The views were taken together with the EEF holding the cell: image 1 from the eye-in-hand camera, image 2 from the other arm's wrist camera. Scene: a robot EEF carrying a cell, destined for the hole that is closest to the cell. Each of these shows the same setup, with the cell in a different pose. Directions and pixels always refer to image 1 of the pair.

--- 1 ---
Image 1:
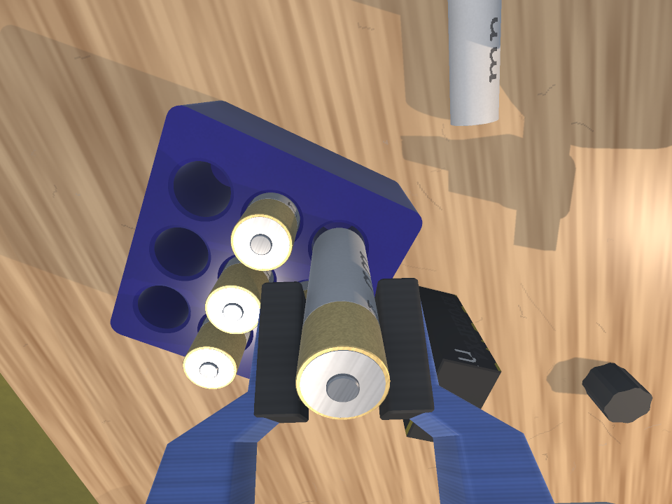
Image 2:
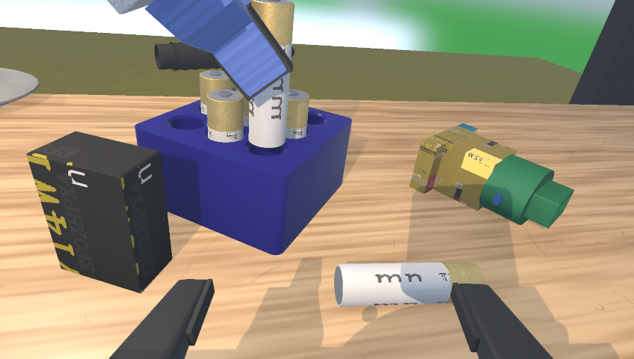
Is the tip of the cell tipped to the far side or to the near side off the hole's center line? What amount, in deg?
0°
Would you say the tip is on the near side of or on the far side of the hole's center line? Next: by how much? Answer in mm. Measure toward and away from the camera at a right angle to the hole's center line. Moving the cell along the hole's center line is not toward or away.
0.1 mm to the near side
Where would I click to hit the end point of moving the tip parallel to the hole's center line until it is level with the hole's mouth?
x=338, y=248

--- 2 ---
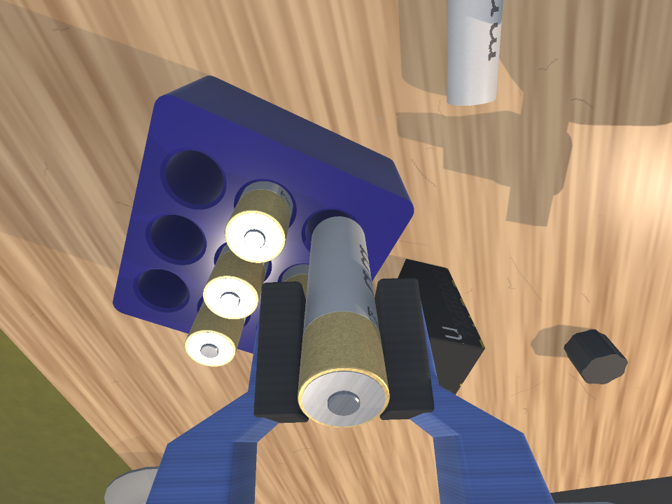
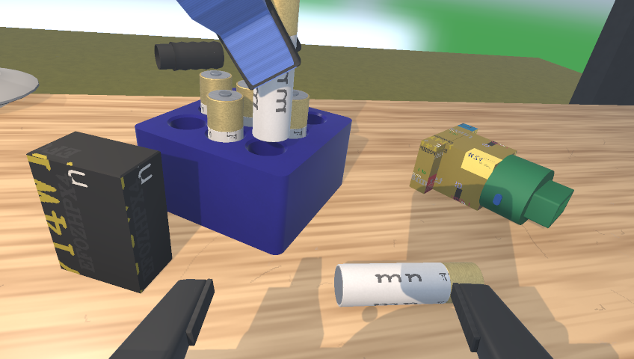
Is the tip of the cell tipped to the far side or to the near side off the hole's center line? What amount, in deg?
0°
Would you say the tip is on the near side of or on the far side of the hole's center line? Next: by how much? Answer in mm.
2.2 mm to the near side
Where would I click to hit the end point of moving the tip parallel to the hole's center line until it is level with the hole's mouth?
x=337, y=229

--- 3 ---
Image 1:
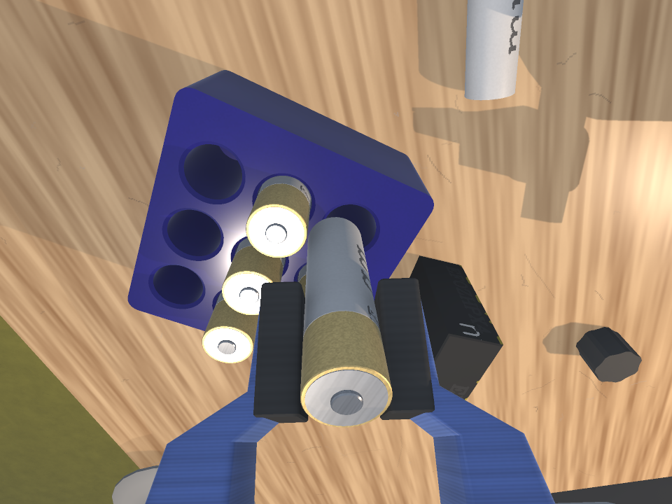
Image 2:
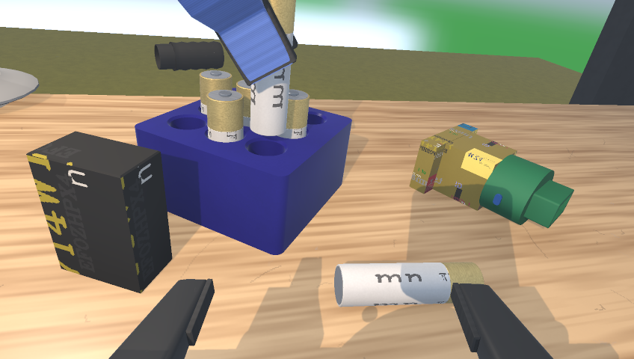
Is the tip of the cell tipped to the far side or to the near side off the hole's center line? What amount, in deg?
0°
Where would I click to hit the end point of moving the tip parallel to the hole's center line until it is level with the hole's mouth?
x=334, y=230

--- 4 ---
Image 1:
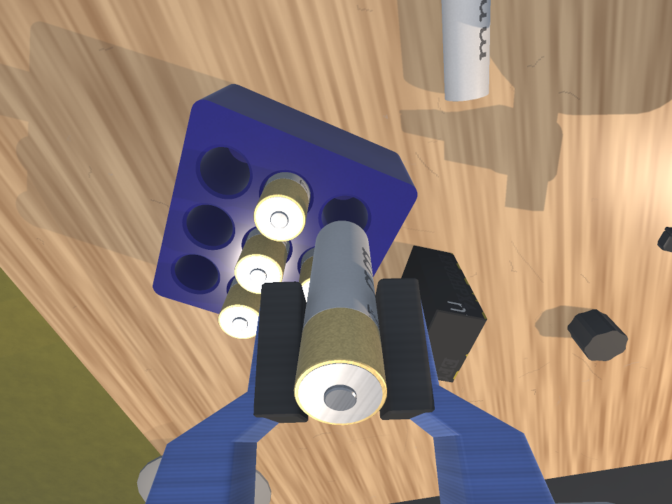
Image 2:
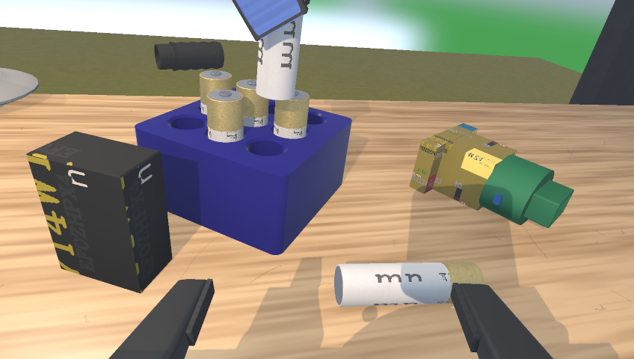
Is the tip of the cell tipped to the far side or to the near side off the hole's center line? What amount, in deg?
2° to the far side
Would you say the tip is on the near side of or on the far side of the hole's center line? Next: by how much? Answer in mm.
2.9 mm to the near side
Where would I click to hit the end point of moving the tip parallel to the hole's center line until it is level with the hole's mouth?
x=341, y=212
